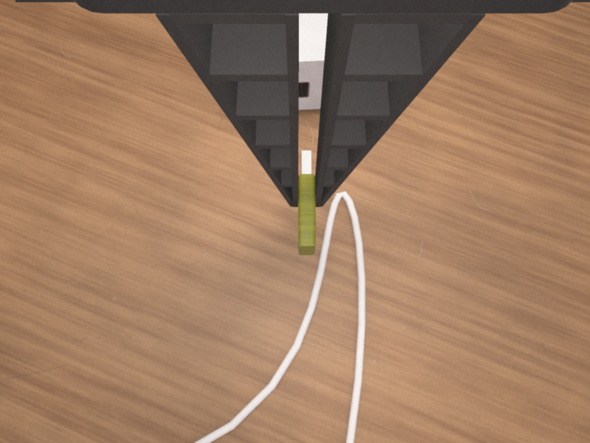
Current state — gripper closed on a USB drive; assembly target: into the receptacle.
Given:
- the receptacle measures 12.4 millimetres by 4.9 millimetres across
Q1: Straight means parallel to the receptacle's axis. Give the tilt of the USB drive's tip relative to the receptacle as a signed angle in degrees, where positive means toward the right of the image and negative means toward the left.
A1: +3°
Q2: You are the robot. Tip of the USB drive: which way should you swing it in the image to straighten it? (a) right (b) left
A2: b
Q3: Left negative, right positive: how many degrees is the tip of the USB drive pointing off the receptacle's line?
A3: 3°
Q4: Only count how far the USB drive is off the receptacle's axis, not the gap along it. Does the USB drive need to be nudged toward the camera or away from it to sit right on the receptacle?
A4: Away from it
